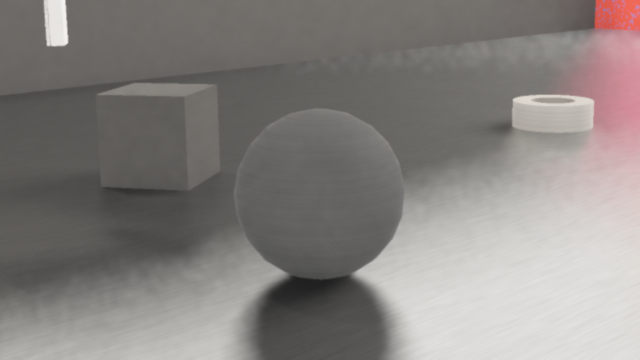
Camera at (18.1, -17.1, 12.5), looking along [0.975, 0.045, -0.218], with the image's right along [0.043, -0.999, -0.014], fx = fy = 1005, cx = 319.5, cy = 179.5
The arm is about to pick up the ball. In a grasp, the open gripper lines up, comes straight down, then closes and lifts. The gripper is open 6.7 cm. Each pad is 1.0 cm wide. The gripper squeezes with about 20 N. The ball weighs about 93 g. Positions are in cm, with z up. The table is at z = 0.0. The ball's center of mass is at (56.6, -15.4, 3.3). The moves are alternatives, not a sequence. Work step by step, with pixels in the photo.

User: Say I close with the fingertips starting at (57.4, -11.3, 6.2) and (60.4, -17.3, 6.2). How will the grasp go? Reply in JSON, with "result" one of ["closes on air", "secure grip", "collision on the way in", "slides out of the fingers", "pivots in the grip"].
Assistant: Open fingertips: (218, 118) and (369, 106)
Their height above the table: 6.2 cm
Way in: clear.
Between the pads: nothing. They close 0.2 cm short of it.
Answer: {"result": "closes on air"}

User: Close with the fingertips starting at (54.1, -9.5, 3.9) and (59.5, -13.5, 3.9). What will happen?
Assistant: Open fingertips: (158, 195) and (277, 165)
Their height above the table: 3.9 cm
Way in: a finger hits the ball at (286, 144).
Answer: A finger hits the ball on the way in.
